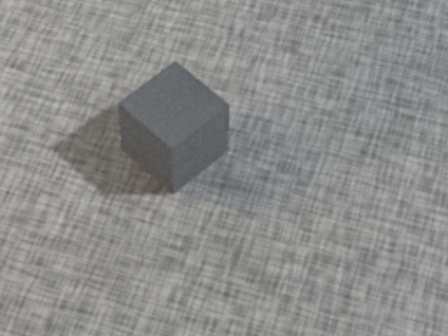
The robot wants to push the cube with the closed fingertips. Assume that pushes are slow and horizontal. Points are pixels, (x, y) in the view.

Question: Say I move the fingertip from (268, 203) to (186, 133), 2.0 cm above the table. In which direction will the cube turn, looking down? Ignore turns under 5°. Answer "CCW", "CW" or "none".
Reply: none
